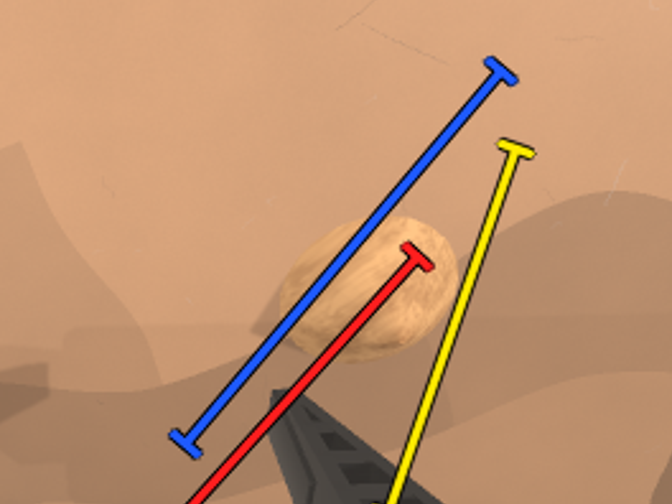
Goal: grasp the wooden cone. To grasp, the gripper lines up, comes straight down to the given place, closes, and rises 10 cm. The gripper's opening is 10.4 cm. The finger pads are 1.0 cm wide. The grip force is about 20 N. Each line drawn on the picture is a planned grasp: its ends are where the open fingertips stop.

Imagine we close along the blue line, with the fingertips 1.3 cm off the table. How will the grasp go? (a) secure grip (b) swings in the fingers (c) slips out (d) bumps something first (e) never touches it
e
